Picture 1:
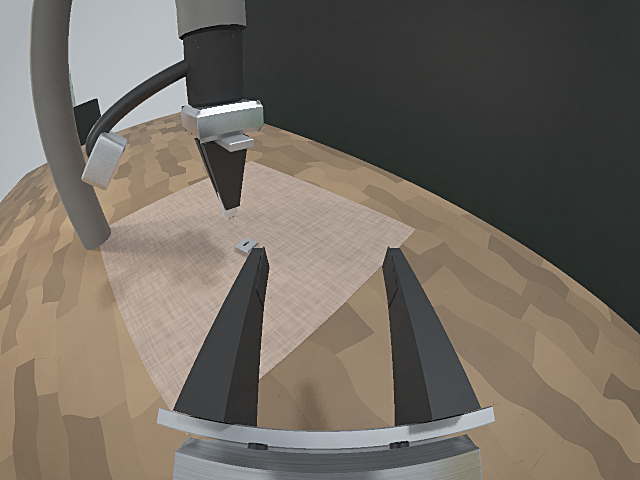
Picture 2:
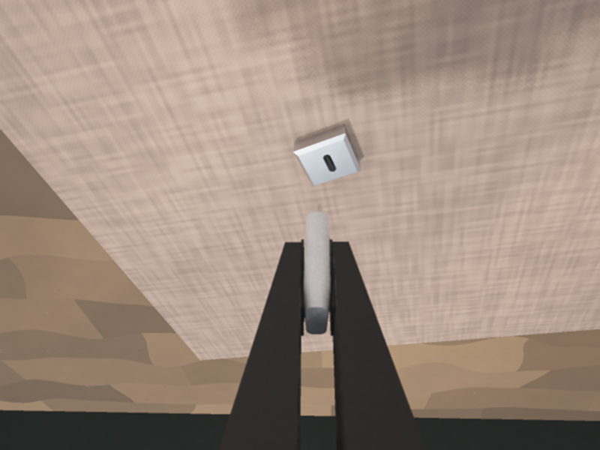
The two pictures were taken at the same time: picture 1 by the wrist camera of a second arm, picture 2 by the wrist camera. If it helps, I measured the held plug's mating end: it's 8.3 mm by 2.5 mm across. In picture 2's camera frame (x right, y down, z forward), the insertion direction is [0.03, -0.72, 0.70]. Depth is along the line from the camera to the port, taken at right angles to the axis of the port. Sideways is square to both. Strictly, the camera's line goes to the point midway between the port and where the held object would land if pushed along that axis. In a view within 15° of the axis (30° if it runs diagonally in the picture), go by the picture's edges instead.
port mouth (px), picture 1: (246, 243)
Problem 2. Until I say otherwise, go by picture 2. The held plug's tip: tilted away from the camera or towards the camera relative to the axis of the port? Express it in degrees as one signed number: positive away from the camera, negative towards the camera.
1.7
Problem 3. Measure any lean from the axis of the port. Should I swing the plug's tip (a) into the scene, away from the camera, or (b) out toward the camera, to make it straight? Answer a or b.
b
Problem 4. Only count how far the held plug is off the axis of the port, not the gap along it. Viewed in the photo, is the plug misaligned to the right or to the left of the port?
Left
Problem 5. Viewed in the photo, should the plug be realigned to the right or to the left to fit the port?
Right
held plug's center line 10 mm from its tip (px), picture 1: (229, 211)
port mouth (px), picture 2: (329, 163)
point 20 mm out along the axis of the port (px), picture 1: (243, 229)
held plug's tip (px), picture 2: (317, 213)
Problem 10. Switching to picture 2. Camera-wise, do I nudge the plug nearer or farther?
farther
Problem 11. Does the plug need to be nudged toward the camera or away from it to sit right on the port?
Away from it
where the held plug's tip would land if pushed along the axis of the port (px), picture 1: (238, 250)
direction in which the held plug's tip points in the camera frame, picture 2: [0.04, -0.70, 0.72]
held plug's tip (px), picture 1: (231, 219)
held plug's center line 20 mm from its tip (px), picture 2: (317, 263)
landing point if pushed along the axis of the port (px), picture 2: (317, 138)
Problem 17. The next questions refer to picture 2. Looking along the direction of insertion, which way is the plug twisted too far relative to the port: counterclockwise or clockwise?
clockwise
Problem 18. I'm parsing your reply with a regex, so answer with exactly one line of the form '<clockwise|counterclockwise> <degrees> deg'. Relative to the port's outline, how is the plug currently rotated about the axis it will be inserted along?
clockwise 23.2 deg
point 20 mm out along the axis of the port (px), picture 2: (331, 197)
